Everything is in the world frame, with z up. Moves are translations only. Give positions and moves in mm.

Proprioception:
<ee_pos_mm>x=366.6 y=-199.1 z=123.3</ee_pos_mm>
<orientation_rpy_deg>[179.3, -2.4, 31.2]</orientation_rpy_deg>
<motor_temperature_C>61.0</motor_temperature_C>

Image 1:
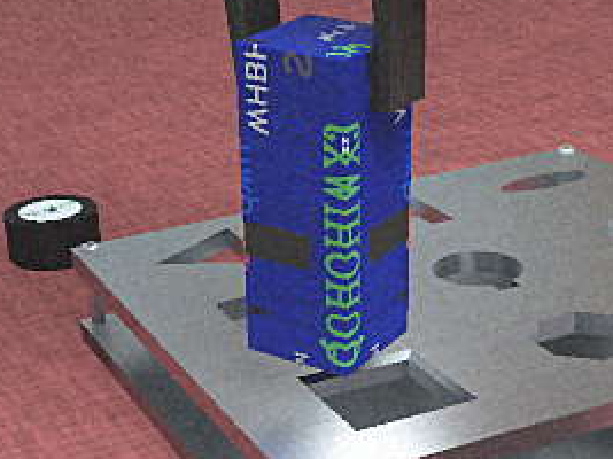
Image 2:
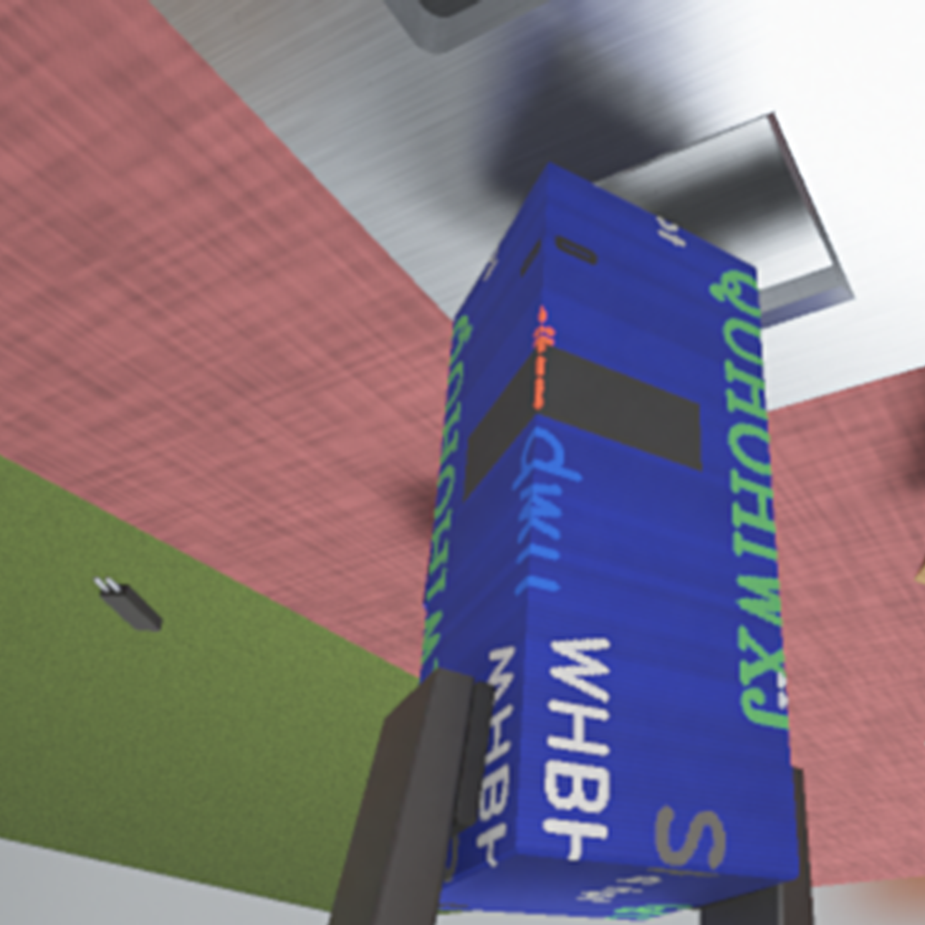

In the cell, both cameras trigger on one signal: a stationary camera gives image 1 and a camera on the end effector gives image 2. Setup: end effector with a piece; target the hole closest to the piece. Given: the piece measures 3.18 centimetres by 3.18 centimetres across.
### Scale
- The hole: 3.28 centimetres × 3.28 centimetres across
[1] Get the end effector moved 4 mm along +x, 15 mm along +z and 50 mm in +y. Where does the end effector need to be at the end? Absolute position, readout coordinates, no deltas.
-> x=370.6 y=-149.1 z=138.3
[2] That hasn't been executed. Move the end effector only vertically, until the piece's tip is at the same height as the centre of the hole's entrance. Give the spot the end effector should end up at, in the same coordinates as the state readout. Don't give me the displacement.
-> x=366.6 y=-199.1 z=110.6
